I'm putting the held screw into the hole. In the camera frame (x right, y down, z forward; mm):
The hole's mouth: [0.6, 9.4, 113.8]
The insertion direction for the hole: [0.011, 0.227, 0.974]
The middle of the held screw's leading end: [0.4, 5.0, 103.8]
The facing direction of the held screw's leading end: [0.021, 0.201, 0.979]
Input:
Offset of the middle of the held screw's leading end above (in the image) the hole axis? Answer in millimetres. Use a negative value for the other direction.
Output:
2.1
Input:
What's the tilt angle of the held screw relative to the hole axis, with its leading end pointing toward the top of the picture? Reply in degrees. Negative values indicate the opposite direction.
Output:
1.5
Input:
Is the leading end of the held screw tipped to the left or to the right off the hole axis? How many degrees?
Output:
0.6° right
